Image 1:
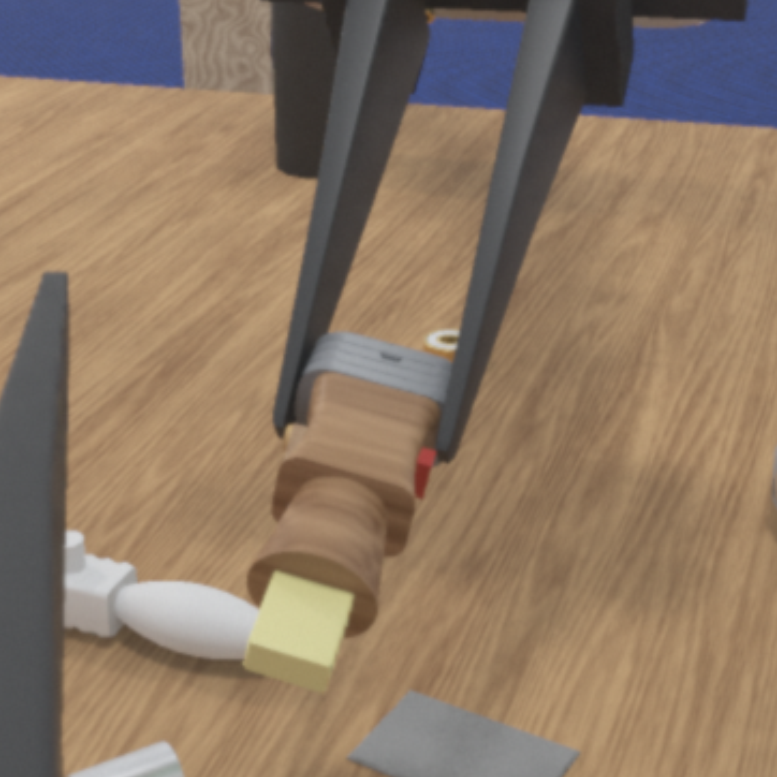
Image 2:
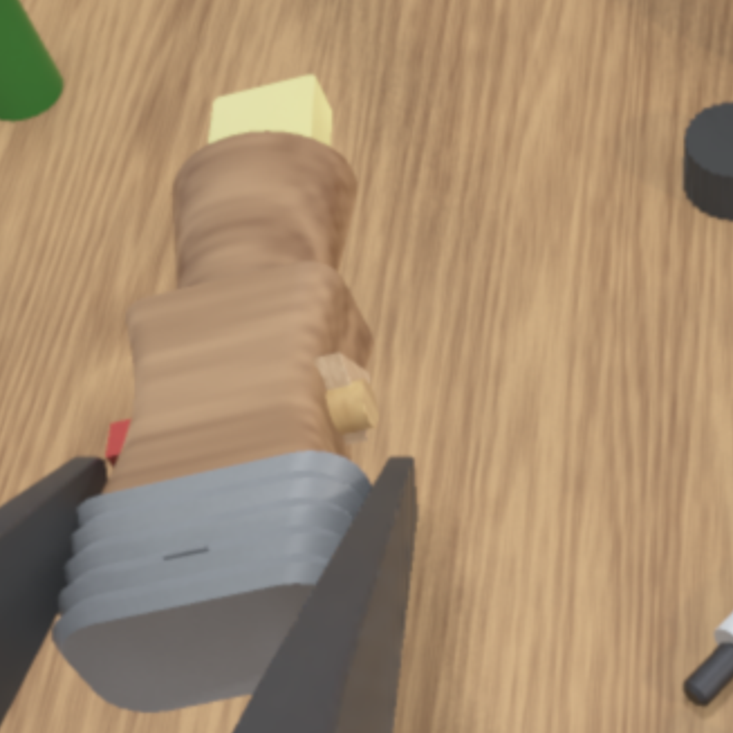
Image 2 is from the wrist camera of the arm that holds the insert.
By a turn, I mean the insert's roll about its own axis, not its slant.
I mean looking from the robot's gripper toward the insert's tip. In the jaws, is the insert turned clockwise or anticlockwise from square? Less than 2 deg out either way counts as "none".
anticlockwise

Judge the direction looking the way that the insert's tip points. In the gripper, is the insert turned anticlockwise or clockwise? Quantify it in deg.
13 deg anticlockwise

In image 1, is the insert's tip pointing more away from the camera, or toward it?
toward
